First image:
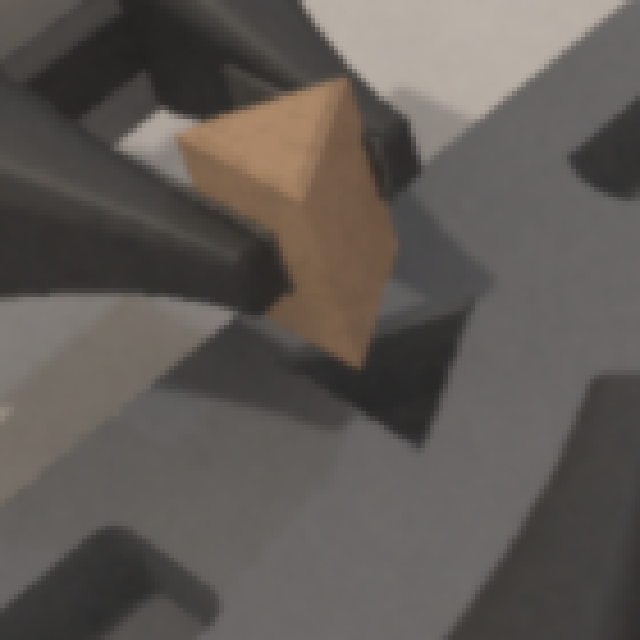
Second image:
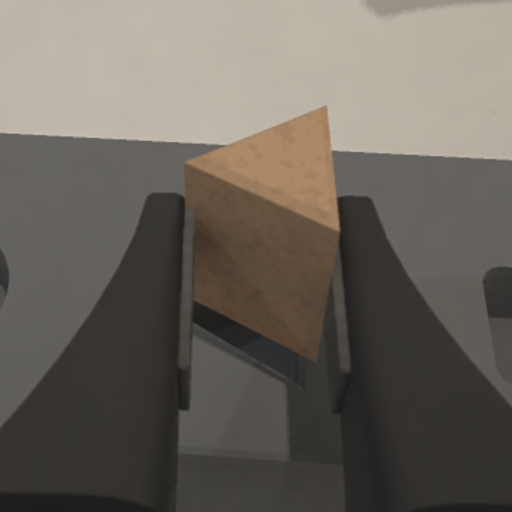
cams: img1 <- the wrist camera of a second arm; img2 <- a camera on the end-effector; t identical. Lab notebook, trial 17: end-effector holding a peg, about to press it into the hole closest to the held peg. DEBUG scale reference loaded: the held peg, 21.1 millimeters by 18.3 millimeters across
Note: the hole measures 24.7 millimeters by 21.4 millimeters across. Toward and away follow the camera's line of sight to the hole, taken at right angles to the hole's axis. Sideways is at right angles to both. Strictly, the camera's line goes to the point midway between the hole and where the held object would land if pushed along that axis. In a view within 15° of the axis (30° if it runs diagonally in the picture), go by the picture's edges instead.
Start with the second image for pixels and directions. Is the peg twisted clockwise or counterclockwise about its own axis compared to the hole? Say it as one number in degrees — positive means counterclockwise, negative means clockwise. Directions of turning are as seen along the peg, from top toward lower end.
3
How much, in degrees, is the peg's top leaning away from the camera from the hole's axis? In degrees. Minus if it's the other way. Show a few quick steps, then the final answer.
Lower end at (269, 302)
30 mm back along its center line: (283, 164)
If it were straight, that would be at (283, 164)
The difference has a component of 0.0 px farther from the camera
At about 5.95 px/mm, that's 0.0 / 5.95 = 0.0 mm
Its top leans asin(0.0 / 30) = 0° that way
Answer: 0
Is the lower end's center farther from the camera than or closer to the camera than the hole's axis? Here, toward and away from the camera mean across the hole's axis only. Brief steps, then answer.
The second image: lower end at (269, 302), hole at (253, 308)
The first image: lower end at (335, 310), hole at (392, 368)
Let g be the gap along the axis, d the offset away from the second image's camera, and s the offset to the right in the second image
s ≈ 2.3 mm
In the second image it looks 1.1 mm out along the axis: 0.56 g + 0.83 d - 0.01 s = 1.1
In the first image it looks 9.2 mm out along the axis: 0.68 g - 0.64 d - 0.35 s = 9.2
Solving: g = 9.8 mm, d = -5.2 mm
Answer: closer
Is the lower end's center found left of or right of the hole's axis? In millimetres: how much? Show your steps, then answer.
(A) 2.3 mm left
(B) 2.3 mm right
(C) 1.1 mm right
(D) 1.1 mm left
Lower end at (269, 302), hole at (253, 308)
Gap along the axis ≈ 9.8 mm
Pushed straight in, it lands at (266, 337)
Its miss has a component of 14.8 px right
Scale that way ≈ 6.36 px/mm
Offset = 14.8 / 6.36 = 2.3 mm
Answer: B
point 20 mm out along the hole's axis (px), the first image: (358, 262)
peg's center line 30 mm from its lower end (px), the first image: (275, 137)
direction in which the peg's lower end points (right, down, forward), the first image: [0.04, 0.66, 0.75]
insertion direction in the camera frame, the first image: [0.04, 0.66, 0.75]
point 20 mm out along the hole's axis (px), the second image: (259, 230)
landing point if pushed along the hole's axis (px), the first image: (352, 360)
